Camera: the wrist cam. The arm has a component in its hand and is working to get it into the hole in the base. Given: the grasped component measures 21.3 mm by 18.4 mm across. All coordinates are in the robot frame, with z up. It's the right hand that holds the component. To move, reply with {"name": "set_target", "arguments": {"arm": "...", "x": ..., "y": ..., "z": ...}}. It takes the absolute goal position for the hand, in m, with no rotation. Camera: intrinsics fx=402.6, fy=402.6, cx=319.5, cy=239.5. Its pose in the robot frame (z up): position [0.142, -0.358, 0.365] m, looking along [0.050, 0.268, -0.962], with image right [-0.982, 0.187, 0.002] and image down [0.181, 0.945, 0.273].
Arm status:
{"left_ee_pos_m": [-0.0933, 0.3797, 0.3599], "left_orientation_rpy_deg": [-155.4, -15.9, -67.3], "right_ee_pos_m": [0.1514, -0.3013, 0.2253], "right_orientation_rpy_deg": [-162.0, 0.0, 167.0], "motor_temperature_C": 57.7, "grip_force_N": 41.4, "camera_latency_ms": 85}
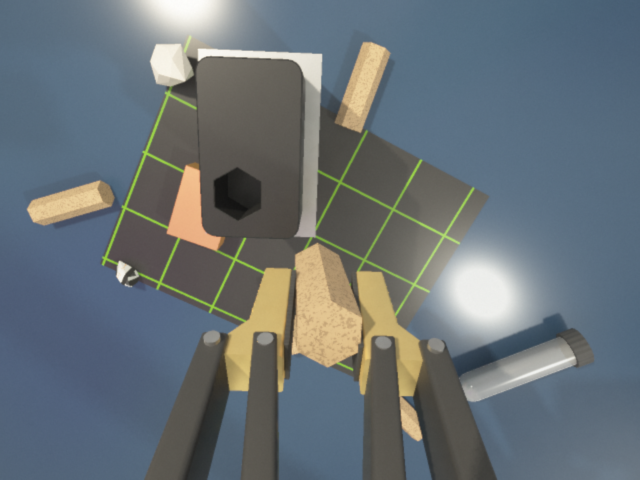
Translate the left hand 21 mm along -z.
{"name": "set_target", "arguments": {"arm": "left", "x": -0.0933, "y": 0.3797, "z": 0.3389}}

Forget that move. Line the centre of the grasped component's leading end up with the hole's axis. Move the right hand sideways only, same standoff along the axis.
{"name": "set_target", "arguments": {"arm": "right", "x": 0.1781, "y": -0.3375, "z": 0.2253}}
